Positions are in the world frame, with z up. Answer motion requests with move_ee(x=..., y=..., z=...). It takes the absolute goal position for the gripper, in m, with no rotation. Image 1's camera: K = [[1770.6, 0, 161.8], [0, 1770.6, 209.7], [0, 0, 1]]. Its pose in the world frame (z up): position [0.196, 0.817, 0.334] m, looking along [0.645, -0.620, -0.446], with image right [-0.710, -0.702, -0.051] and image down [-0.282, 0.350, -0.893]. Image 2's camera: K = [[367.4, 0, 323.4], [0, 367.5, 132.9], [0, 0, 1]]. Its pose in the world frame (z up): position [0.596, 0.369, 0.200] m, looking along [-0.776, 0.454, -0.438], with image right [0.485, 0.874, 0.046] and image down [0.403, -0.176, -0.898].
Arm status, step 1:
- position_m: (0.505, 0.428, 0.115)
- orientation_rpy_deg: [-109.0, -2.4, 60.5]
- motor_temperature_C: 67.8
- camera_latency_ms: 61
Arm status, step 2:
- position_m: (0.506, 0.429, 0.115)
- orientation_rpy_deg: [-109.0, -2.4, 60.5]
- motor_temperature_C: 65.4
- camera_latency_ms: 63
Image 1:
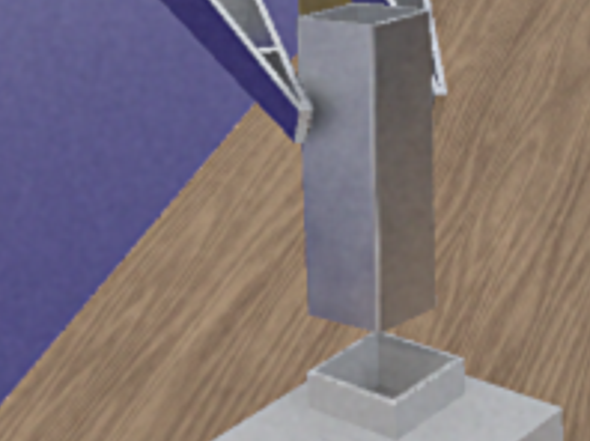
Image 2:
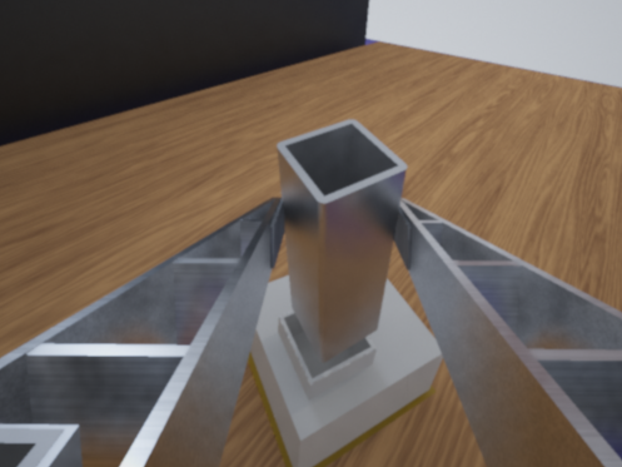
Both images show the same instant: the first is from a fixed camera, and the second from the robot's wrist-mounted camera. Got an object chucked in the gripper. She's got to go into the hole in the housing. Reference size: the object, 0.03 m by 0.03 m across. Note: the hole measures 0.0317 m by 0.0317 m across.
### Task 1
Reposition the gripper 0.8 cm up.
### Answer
move_ee(x=0.506, y=0.429, z=0.123)

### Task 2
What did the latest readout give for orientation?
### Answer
[-109.0, -2.4, 60.5]

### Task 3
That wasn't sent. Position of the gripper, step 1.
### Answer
(0.505, 0.428, 0.115)
